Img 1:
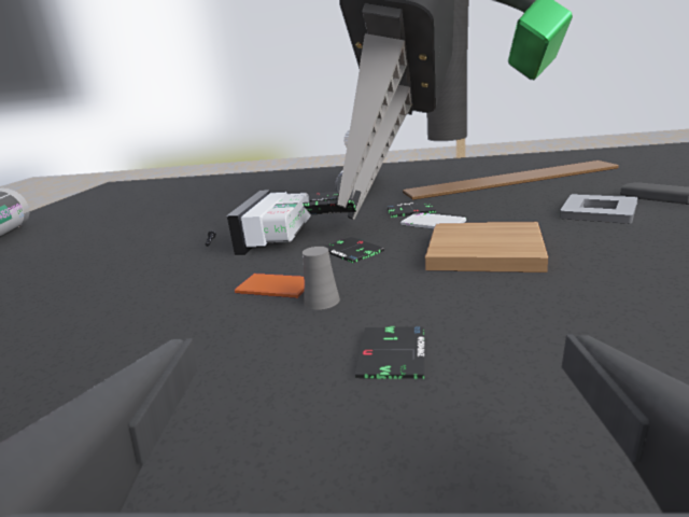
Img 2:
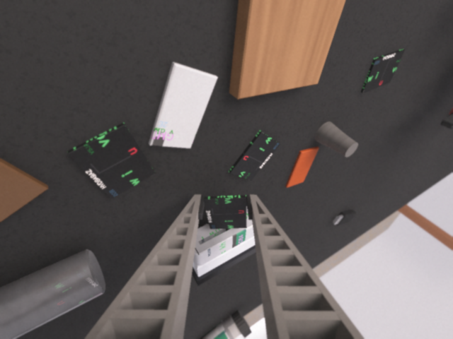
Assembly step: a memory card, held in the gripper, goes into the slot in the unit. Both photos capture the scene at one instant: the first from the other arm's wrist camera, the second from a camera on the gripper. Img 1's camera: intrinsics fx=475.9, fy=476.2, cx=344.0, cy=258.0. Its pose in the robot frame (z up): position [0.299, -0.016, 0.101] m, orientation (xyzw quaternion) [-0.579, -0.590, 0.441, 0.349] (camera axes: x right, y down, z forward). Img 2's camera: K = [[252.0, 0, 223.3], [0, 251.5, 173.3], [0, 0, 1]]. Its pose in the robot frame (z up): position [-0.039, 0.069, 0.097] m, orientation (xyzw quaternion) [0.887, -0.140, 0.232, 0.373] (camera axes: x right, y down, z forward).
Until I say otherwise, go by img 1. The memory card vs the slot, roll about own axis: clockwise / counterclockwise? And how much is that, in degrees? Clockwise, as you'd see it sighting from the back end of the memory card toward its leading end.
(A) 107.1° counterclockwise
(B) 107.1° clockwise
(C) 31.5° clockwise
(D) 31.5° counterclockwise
C
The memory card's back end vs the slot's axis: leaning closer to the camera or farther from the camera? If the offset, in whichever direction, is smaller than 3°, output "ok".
farther
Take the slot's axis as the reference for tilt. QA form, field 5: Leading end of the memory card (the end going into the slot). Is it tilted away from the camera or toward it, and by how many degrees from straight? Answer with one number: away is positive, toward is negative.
-4.6°
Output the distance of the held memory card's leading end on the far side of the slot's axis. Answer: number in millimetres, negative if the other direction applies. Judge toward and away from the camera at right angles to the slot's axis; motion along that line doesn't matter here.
-9
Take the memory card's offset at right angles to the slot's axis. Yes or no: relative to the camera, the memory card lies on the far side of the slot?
No
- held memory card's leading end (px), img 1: [306, 208]
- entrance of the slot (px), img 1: [302, 209]
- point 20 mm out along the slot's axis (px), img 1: [331, 207]
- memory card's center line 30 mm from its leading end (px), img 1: [351, 205]
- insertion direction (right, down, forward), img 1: [-0.98, 0.03, 0.20]
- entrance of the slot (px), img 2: [215, 234]
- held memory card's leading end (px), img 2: [228, 227]
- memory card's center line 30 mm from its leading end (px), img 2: [225, 199]
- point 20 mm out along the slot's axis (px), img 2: [215, 216]
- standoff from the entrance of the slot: 5 mm
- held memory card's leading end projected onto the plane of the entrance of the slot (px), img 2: [228, 231]
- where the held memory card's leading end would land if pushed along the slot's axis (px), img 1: [299, 209]
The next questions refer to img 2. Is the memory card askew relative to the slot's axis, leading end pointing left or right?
right
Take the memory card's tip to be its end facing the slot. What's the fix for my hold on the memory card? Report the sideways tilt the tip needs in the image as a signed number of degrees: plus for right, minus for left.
-4.1°
